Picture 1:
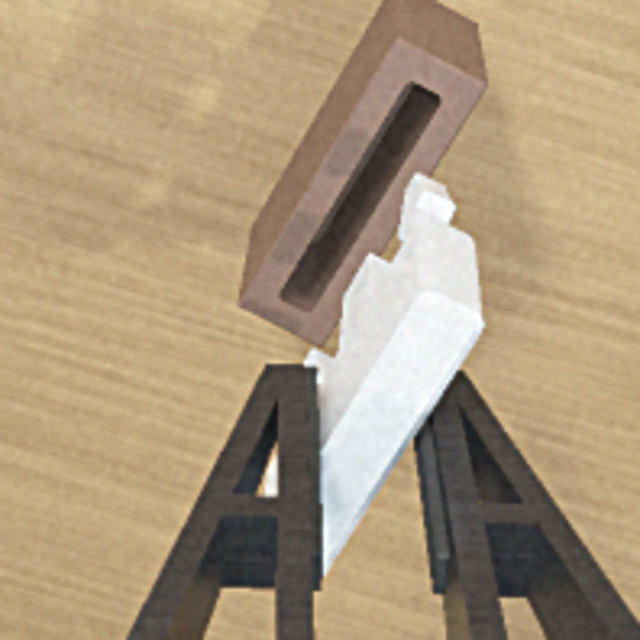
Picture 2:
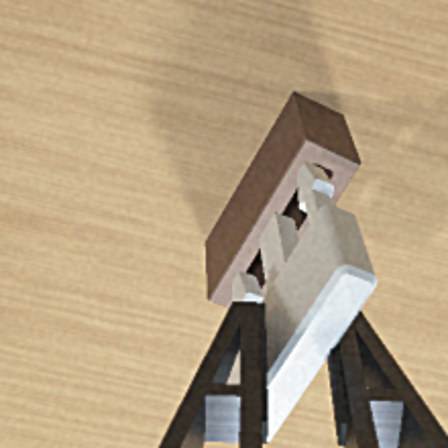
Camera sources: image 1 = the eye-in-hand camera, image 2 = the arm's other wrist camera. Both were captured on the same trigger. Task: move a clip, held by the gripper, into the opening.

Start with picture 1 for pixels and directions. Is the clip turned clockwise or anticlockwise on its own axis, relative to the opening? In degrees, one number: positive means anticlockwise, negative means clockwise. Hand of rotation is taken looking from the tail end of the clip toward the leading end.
1.1

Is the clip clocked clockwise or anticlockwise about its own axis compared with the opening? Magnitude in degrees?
1.1° anticlockwise

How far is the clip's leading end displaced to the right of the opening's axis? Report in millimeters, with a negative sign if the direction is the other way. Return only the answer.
2

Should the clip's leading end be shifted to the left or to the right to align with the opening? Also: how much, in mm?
2 mm left

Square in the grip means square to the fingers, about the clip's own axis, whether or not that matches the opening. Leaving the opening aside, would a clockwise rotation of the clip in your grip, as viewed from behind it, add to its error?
Yes

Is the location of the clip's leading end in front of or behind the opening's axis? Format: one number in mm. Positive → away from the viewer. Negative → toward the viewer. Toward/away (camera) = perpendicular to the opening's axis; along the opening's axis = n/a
7

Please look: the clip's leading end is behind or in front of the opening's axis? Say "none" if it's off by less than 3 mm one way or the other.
Behind
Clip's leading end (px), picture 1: (371, 280)
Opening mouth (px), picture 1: (357, 201)
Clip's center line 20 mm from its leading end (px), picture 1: (367, 356)
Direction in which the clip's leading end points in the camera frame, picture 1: [0.09, -0.39, 0.92]
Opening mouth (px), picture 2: (281, 235)
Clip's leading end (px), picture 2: (276, 228)
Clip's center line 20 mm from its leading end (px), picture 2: (287, 286)
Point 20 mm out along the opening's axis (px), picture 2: (291, 288)
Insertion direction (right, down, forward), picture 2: [-0.04, -0.48, 0.88]
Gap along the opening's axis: 9 mm
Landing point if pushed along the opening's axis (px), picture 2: (272, 206)
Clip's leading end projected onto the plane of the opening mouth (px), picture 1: (372, 249)

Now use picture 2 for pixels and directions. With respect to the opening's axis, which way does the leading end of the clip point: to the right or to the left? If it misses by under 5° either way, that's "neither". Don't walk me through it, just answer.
neither
